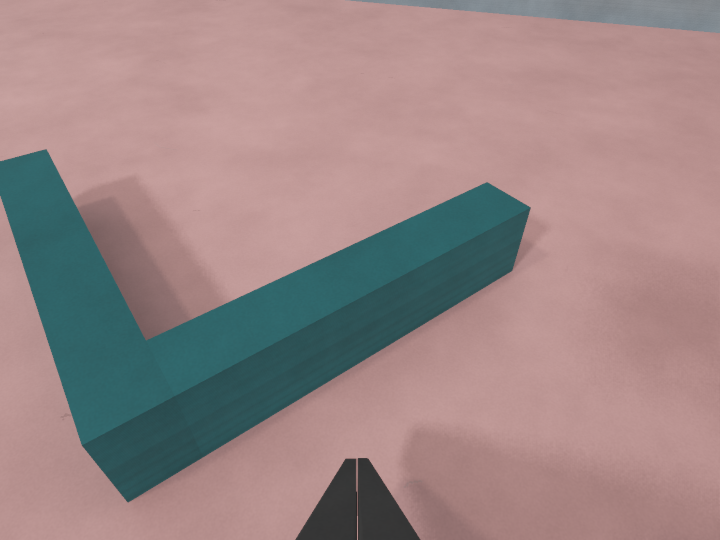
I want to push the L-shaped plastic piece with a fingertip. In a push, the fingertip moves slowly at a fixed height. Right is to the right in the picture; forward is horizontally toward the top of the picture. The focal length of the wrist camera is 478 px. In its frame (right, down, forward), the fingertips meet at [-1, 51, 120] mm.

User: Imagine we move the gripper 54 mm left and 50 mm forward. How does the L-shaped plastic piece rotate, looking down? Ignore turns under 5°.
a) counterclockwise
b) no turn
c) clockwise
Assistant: c

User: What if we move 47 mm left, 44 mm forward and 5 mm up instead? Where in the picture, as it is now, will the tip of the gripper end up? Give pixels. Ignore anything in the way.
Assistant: [205, 324]

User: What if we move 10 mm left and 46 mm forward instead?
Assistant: [327, 331]

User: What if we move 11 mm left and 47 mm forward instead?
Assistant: [325, 328]

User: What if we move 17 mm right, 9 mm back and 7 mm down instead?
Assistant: [425, 522]
